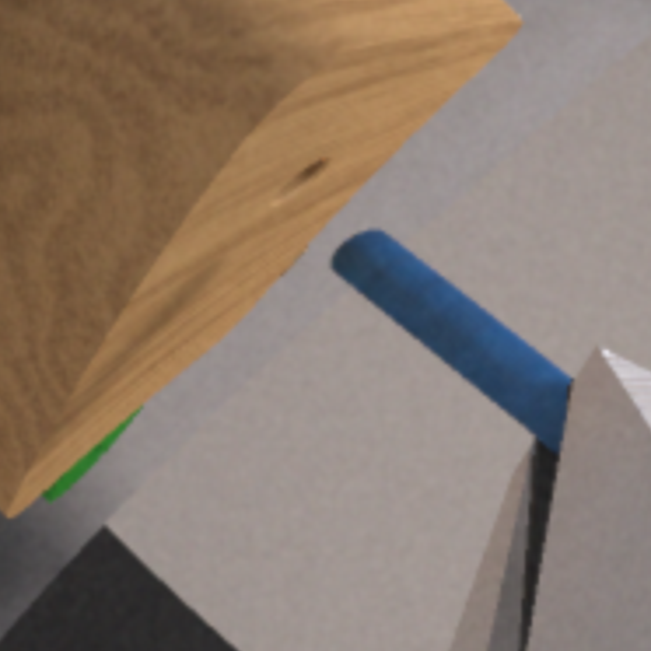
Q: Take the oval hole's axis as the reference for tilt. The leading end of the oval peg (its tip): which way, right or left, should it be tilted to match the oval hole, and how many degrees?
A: Right, 8°

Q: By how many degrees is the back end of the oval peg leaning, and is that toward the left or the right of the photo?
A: 8°, toward the right.

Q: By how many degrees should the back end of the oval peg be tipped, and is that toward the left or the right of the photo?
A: 8°, toward the left.

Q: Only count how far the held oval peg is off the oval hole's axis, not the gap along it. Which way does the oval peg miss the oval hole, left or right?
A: left

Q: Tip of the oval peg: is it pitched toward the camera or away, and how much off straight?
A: Away, 23°

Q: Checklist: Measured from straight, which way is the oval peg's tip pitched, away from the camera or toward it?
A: The tip is pitched 23° away from the camera.

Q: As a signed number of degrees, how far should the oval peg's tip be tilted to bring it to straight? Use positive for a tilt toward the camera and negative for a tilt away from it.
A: +23°
